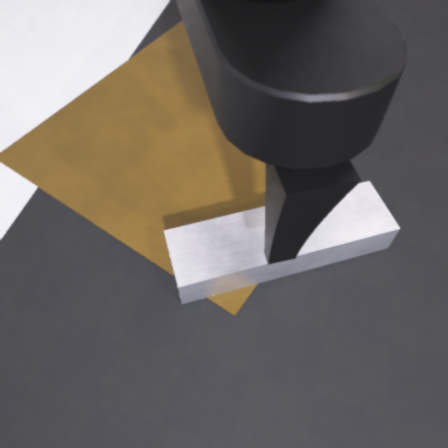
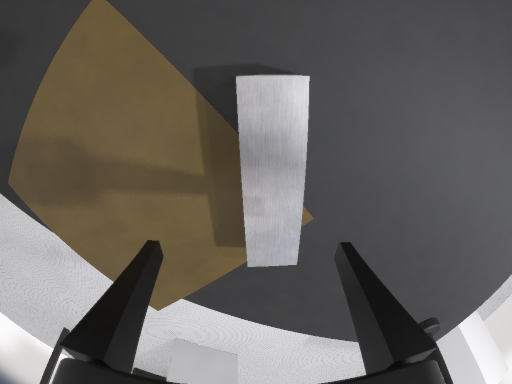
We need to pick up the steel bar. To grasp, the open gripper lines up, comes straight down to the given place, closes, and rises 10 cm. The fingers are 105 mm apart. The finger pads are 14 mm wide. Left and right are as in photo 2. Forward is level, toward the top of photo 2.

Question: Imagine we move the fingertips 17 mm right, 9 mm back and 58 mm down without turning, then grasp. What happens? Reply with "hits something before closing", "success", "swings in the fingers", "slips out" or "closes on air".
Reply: swings in the fingers

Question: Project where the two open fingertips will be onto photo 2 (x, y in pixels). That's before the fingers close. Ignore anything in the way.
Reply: [205, 208] and [333, 209]

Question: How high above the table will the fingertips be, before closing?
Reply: 6 mm
